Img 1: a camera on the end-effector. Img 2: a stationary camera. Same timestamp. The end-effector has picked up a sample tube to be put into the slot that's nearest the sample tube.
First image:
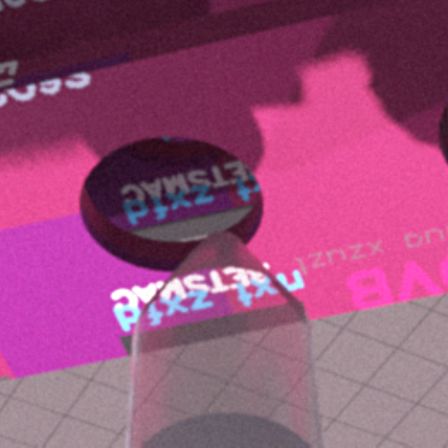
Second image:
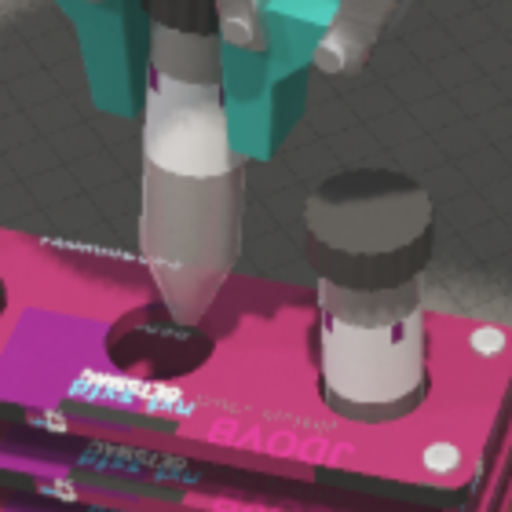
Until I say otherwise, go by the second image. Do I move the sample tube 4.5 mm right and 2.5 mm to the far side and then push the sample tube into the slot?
Not yet. That move goes the wrong way. Swing the sample tube's tail end 7 deg left and 7 deg to the near side, pivoting on its tip. Move the sample tube 4.5 mm left and 2.5 mm to the far side. Then guide it straight in.
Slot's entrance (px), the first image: [171, 206]
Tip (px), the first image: [221, 248]
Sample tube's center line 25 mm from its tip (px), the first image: [224, 424]
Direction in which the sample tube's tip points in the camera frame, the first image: [-0.01, -0.45, 0.89]
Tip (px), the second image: [186, 319]
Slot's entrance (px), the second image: [160, 340]
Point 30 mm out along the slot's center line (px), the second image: [147, 203]
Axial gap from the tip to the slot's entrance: 6.7 mm
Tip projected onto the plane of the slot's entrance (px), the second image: [188, 348]
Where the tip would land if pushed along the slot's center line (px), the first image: [221, 200]

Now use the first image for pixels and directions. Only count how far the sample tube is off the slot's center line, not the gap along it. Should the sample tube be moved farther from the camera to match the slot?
Yes
